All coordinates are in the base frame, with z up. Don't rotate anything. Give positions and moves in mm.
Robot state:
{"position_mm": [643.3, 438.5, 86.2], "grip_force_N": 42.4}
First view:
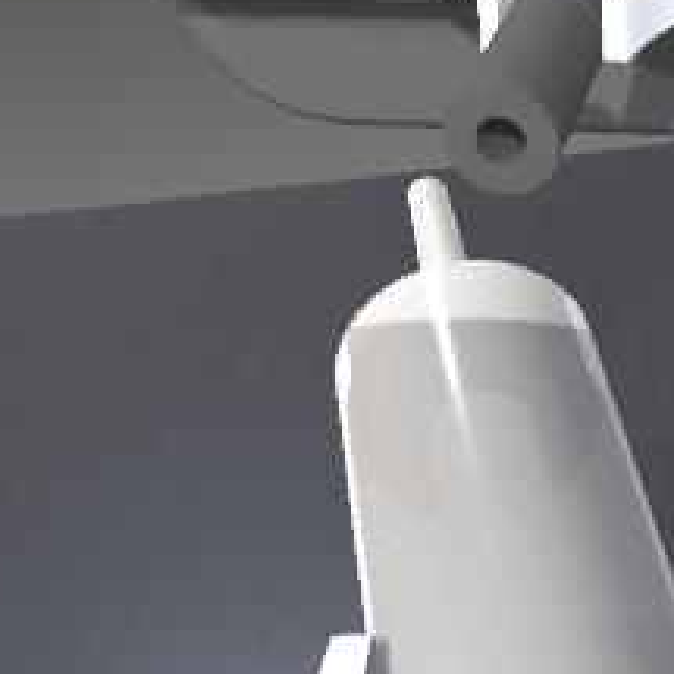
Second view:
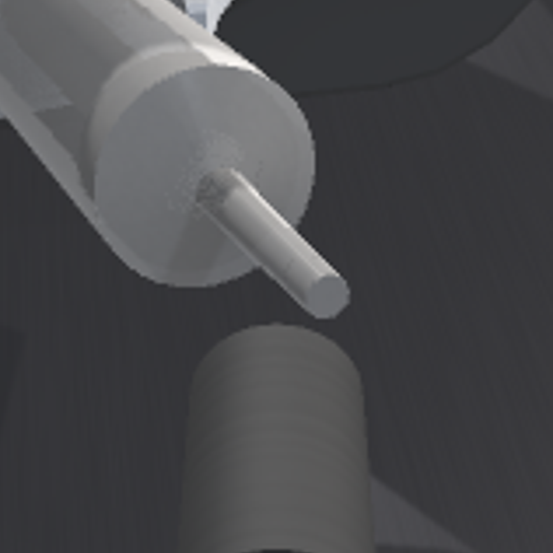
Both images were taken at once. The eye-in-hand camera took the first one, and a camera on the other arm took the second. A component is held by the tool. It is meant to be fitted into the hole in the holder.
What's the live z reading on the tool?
86.2
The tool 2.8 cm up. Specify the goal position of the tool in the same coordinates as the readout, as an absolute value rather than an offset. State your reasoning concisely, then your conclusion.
Now at [643.3, 438.5, 86.2]
Move by [0.0, 0.0, 28.0]
x: 643.3 + 0.0 = 643.3
y: 438.5 + 0.0 = 438.5
z: 86.2 + 28.0 = 114.2
So: [643.3, 438.5, 114.2]
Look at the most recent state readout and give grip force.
42.4 N
